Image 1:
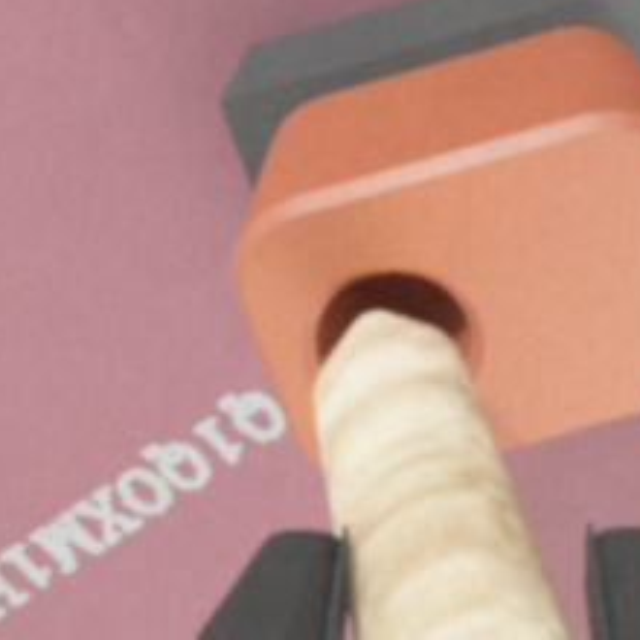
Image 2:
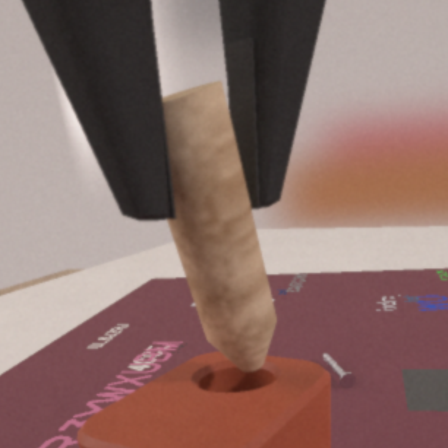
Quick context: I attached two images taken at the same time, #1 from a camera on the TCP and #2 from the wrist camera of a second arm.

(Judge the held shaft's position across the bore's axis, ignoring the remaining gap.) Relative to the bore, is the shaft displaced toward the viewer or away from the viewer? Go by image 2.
Toward the viewer
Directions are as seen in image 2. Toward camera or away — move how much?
2 mm away from the camera.
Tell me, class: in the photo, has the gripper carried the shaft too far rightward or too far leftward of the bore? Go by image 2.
It has carried it too far rightward.
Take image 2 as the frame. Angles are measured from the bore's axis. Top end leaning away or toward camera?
toward
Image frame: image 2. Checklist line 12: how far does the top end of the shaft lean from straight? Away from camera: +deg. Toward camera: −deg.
-8°
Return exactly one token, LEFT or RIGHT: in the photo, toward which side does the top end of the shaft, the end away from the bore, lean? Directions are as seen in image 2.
LEFT
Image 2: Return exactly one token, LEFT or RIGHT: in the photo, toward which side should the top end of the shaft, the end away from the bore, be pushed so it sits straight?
RIGHT
